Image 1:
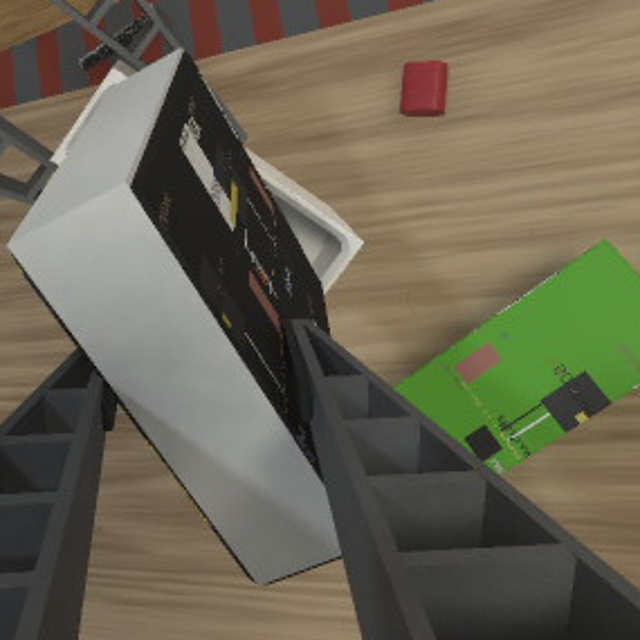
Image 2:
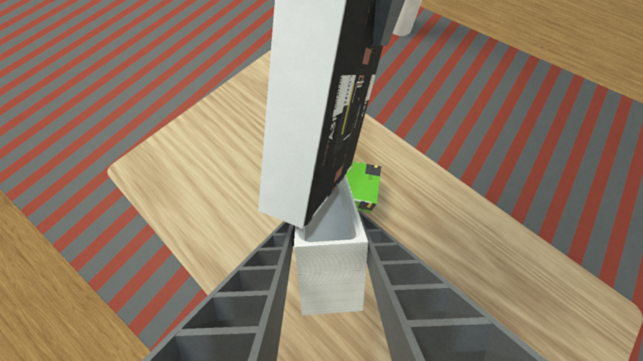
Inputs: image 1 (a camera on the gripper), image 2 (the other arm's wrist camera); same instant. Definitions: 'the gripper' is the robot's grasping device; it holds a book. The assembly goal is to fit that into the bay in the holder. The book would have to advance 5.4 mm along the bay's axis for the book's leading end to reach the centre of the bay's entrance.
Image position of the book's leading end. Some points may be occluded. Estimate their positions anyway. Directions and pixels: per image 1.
(222, 192)
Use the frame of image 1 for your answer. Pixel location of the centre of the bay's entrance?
(212, 203)
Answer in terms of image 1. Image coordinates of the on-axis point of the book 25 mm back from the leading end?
(218, 231)
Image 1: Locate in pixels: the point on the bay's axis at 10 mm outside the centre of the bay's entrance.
(215, 211)
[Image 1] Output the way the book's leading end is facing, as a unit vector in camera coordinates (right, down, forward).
[0.05, -0.40, 0.92]
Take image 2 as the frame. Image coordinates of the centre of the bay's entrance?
(323, 190)
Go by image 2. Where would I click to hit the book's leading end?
(315, 183)
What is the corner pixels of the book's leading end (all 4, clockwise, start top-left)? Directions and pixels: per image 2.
(257, 209), (321, 156), (351, 166), (303, 228)
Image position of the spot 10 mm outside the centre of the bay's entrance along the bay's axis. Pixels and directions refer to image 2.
(323, 175)
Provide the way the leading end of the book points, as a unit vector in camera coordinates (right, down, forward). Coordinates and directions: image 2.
[-0.18, 0.87, 0.45]
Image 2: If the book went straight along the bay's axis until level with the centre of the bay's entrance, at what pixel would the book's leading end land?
(315, 191)
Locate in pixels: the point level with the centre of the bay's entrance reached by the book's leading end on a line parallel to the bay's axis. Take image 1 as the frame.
(220, 188)
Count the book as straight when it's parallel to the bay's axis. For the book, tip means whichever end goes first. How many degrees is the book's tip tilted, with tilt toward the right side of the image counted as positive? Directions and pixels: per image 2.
-12°
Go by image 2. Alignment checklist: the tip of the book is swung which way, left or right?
left
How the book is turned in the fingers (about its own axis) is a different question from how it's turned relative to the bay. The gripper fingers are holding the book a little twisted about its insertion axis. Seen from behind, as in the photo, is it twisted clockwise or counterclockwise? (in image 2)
Counterclockwise
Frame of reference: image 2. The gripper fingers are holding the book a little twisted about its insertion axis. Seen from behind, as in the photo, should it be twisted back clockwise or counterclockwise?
Clockwise
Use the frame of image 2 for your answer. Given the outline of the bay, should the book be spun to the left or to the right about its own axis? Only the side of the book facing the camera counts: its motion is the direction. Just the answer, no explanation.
right
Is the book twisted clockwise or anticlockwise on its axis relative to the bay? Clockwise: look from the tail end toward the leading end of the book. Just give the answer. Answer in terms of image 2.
clockwise
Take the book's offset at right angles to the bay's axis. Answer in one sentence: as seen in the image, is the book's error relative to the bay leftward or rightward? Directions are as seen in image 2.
Its error is leftward.
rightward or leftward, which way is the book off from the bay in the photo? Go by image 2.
leftward
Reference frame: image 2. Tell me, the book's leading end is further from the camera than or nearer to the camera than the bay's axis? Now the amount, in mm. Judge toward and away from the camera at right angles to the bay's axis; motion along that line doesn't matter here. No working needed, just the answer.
1 mm nearer
